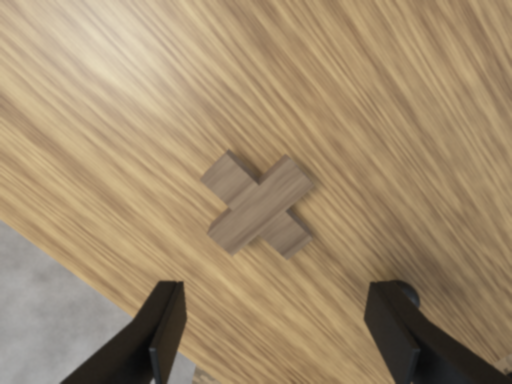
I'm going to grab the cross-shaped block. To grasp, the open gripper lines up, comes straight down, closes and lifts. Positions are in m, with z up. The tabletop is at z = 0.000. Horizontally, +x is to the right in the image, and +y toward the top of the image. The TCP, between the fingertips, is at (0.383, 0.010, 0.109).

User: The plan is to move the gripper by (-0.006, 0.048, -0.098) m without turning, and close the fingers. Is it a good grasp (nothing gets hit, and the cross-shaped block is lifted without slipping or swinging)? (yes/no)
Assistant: no
